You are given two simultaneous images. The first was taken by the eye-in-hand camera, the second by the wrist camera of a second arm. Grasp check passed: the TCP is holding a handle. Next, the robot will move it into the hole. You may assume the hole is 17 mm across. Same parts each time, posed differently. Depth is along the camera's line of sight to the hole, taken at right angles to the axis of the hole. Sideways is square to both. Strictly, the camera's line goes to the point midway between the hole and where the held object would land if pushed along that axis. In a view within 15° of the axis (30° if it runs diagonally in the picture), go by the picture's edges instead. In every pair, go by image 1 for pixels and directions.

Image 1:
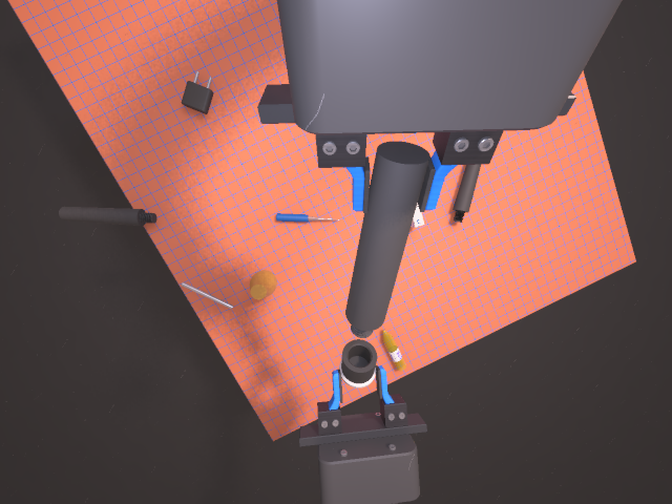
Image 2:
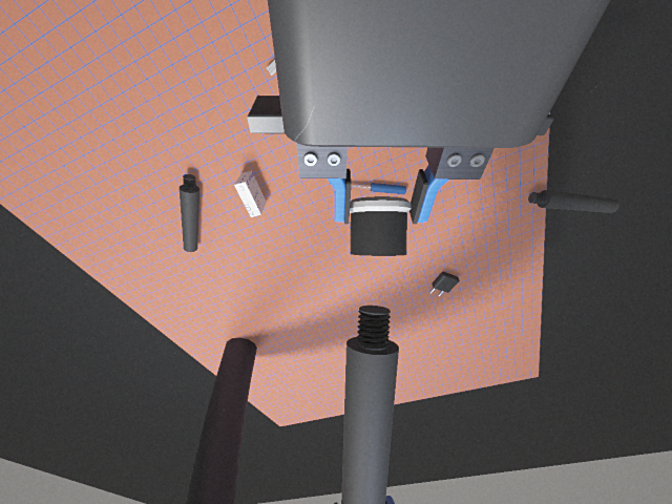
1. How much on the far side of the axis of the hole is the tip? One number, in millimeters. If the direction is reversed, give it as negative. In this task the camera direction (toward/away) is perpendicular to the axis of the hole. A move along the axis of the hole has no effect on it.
5.7

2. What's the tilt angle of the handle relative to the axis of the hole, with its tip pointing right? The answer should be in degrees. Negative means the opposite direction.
-3

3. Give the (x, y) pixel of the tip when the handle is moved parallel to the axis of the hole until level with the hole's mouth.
(359, 348)

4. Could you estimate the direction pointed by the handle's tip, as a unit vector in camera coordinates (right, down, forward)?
[-0.07, 0.72, 0.69]

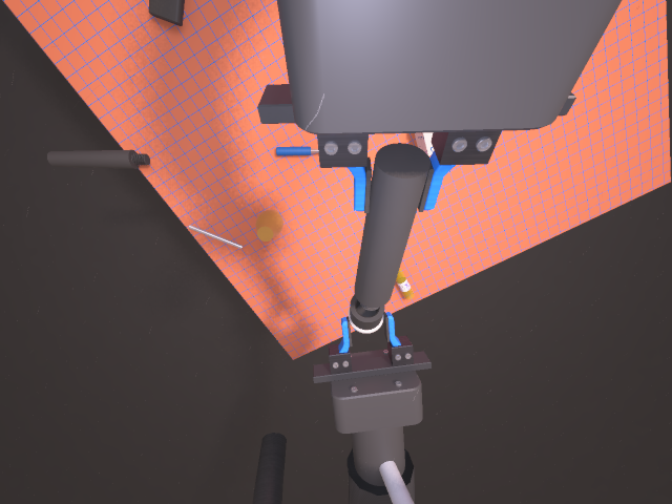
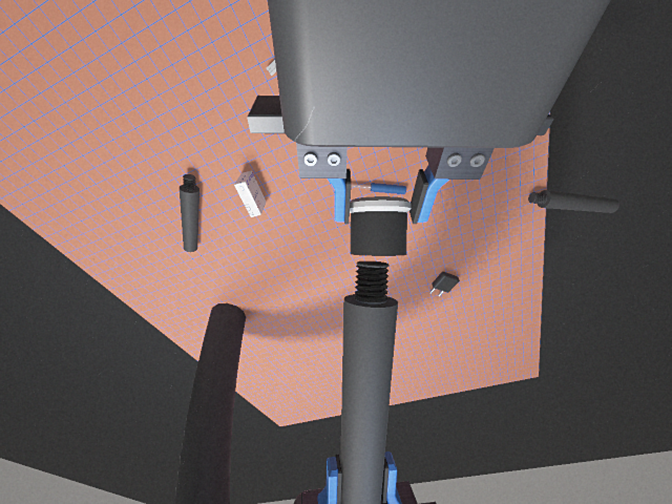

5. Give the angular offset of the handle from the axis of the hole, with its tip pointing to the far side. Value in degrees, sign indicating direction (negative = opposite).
-3

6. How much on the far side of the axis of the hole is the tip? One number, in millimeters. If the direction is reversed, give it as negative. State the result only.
2.1

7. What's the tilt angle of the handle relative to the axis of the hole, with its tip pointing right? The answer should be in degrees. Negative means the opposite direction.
-1

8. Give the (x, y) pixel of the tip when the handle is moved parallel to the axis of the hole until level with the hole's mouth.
(370, 303)

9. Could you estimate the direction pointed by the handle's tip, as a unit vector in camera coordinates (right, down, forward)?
[0.00, 0.56, 0.83]

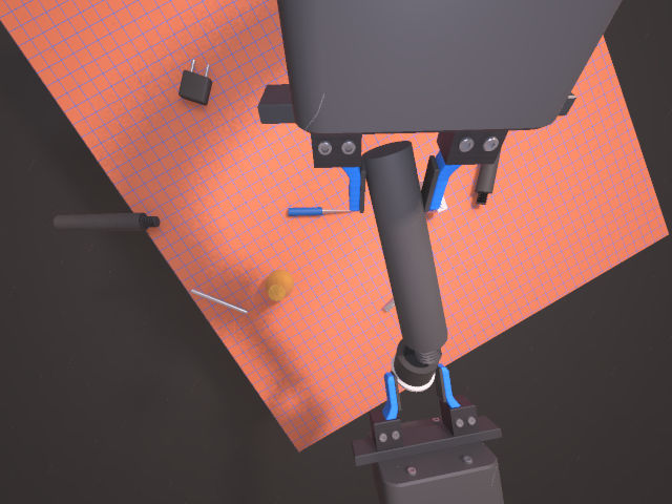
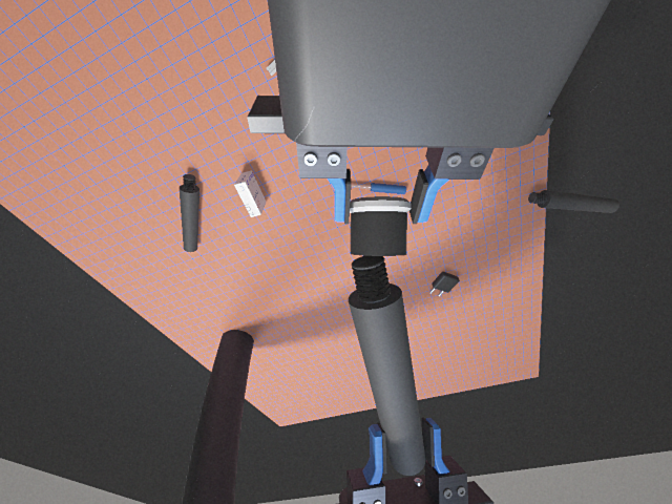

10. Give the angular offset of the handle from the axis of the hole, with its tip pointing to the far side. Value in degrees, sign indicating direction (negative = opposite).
-4

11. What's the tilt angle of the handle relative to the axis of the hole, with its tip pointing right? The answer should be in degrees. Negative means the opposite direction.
20

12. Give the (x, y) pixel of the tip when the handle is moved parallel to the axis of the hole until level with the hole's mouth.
(427, 356)

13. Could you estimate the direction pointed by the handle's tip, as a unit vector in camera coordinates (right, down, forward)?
[0.29, 0.83, 0.48]
